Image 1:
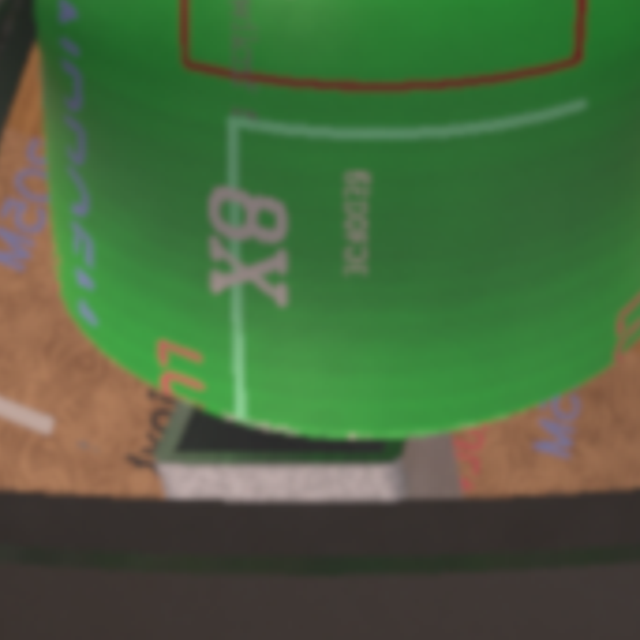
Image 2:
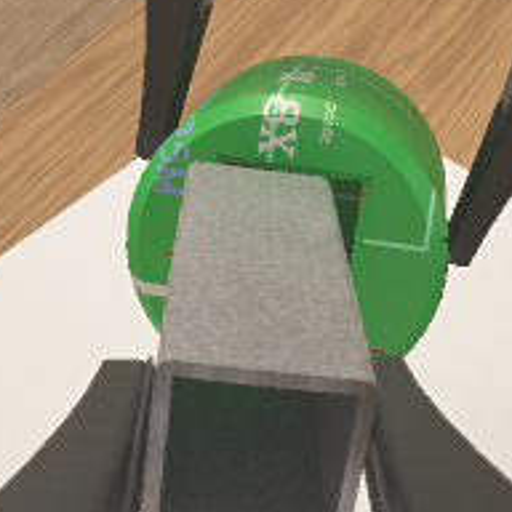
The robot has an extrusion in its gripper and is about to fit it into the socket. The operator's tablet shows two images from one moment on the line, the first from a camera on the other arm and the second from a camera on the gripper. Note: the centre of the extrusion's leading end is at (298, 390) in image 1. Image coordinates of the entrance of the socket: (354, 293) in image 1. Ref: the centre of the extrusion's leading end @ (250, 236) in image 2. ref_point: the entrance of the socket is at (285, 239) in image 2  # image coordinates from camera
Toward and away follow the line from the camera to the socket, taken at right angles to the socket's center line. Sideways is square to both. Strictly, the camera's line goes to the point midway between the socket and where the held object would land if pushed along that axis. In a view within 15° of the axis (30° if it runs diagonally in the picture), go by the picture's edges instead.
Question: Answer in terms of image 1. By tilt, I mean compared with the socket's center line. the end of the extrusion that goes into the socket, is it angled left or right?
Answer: left
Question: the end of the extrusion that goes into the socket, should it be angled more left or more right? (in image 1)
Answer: right
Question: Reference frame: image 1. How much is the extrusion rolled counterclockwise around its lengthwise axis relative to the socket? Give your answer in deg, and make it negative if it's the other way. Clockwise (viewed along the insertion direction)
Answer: -1
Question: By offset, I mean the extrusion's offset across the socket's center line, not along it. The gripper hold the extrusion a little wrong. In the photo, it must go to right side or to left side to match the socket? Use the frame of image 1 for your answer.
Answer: Right side
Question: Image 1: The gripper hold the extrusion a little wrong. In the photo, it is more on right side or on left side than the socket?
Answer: Left side
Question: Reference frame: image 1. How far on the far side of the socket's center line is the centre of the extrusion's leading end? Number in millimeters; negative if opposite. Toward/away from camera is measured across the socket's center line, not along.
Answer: -1.8
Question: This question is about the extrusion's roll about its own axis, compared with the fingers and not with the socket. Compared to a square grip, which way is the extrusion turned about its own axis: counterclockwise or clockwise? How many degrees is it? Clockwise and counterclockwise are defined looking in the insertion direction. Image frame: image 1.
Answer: 8° clockwise
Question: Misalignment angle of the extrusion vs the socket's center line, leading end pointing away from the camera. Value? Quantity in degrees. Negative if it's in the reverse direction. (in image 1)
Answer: 1
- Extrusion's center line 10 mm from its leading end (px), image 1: (319, 480)
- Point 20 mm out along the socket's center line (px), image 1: (353, 478)
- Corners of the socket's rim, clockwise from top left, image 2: (224, 163), (362, 183), (344, 311), (211, 291)
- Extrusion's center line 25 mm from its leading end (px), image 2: (252, 313)
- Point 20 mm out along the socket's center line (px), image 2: (264, 288)
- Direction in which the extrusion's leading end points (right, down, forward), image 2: [-0.05, -0.27, 0.96]
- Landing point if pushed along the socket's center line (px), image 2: (260, 217)
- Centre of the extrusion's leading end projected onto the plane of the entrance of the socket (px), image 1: (297, 305)
